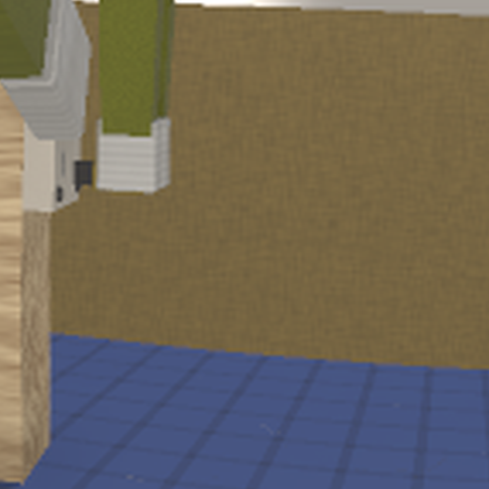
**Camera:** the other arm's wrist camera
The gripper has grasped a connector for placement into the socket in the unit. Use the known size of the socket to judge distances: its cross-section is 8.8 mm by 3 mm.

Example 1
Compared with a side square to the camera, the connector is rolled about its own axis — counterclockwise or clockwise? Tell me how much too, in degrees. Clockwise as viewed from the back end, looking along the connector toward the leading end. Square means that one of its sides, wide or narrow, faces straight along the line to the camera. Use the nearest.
Unclear from this view: probably between 5.0° clockwise and 59.0° counterclockwise. I'd look again from closer, or from another side.
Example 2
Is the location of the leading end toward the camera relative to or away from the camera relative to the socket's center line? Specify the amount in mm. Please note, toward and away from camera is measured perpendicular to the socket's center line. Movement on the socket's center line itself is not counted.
Unclear from this view: somewhere between 21.0 mm toward and 2.0 mm away. A closer look or another angle would help.
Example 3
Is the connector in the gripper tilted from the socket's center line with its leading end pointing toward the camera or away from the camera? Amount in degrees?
Can't tell exactly from this view: somewhere between 13.0° toward and 22.0° away. A closer look or another angle would help.
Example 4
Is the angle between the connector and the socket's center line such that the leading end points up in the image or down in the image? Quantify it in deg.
Hard to tell from this view: probably between 20.0° up and 15.0° down. I'd look again from closer, or from another side.
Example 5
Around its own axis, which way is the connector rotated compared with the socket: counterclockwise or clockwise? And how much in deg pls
Unclear from this view: somewhere between 7.0° clockwise and 57.0° counterclockwise. I'd look again from closer, or from another side.
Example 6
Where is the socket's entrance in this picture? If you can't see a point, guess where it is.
(63, 163)
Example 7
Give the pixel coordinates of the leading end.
(74, 172)
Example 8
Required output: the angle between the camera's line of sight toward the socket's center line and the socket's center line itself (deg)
77.4°
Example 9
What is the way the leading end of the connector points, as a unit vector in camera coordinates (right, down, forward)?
[-1.00, -0.07, 0.01]
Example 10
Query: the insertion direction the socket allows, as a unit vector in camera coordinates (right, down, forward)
[-1.00, -0.04, 0.01]
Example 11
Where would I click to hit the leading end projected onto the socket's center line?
(76, 164)
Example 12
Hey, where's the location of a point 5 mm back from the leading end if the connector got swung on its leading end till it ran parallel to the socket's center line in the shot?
(88, 172)
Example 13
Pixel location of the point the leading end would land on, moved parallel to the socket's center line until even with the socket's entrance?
(60, 171)
